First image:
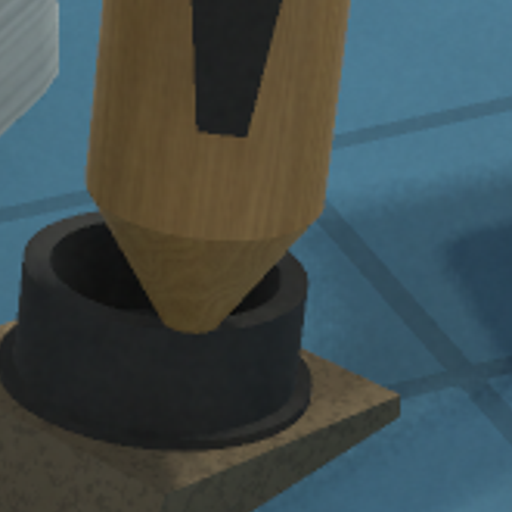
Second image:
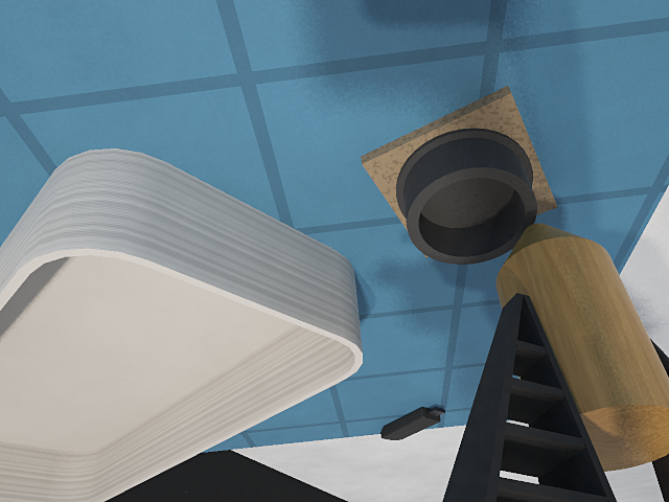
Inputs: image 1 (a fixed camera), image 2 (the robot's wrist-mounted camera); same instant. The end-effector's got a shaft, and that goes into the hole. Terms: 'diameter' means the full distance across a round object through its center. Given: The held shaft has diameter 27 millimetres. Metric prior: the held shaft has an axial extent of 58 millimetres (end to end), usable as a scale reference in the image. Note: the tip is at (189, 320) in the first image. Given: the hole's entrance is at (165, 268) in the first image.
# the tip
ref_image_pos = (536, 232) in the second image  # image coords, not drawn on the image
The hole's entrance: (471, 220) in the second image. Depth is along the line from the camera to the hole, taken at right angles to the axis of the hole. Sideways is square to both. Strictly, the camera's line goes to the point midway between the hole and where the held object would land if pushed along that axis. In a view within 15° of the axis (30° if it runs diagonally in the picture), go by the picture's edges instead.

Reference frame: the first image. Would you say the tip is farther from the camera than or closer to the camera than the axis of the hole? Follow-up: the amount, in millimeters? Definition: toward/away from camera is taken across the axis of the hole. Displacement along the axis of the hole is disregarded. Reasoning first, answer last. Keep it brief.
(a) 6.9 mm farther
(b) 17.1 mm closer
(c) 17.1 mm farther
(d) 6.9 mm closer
The first image: tip at (189, 320), hole at (165, 268)
The second image: tip at (536, 232), hole at (471, 220)
Let g be the gap along the axis, d the offset away from the first image's camera, and s the offset to the right in the first image
s ≈ 3.4 mm
In the first image it looks -5.6 mm out along the axis: 0.91 g + 0.41 d = -5.6
In the second image it looks 15.5 mm across the axis (right is positive): -0.78 d + 0.63 s = 15.5
Solving: g = 1.6 mm, d = -17.1 mm
Final answer: b
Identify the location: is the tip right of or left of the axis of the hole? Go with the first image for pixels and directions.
right
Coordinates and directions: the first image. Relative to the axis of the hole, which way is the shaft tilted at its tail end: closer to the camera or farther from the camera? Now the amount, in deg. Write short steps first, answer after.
If it were straight, the shaft would be seen about 65° from end-on
It's seen about 65° from end-on
Its tail end leans 65 - 65 = 0°
Final answer: 0 degrees
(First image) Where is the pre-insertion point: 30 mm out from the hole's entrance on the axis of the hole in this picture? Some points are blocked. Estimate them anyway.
(192, 29)
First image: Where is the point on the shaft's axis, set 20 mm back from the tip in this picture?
(208, 158)
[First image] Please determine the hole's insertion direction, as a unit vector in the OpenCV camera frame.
[-0.08, 0.89, 0.45]
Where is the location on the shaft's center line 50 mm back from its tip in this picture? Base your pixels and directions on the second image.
(598, 402)
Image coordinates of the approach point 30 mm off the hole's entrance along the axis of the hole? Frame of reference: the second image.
(492, 308)
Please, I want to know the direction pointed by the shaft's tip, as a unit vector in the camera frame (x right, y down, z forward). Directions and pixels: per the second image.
[0.01, -0.70, 0.71]
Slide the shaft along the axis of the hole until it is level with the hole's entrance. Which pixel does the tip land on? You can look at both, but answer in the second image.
(534, 227)
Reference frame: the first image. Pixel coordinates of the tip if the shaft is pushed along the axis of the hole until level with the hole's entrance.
(188, 334)
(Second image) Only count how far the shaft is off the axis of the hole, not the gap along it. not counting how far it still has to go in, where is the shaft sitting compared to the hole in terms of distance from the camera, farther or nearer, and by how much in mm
farther, 9.3 mm
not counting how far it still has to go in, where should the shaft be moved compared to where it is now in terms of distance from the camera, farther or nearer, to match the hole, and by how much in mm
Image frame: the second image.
nearer, 9.3 mm
